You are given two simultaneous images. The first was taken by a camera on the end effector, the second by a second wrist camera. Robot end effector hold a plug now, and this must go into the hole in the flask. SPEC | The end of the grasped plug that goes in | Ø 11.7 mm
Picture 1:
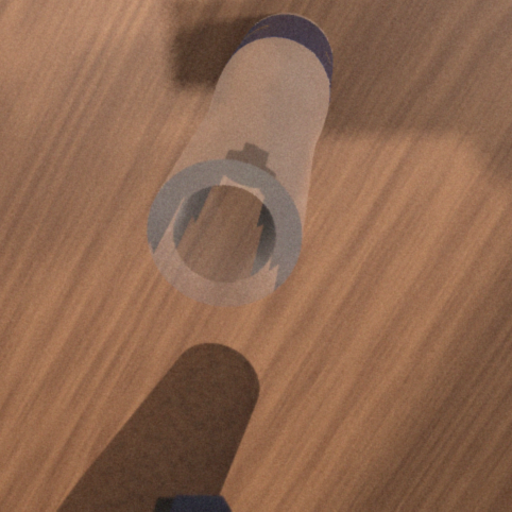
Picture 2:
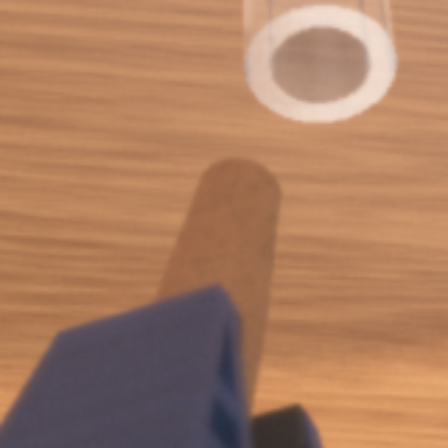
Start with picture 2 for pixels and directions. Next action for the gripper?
Swing the plug's tail end 8° to the right and 9° away from the viewer, pivoting on its tip. Move the plug 9.9 mm to the right and 4.5 mm toward the viewer. Then slide it straight in.
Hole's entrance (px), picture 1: (224, 234)
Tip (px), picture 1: (216, 382)
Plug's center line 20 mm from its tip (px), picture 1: (146, 500)
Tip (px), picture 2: (239, 191)
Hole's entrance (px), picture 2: (320, 65)
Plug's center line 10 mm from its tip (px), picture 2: (226, 246)
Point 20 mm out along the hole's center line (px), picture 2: (329, 183)
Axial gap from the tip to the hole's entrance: 16.3 mm
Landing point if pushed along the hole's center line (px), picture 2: (239, 97)
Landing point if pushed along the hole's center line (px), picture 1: (232, 321)
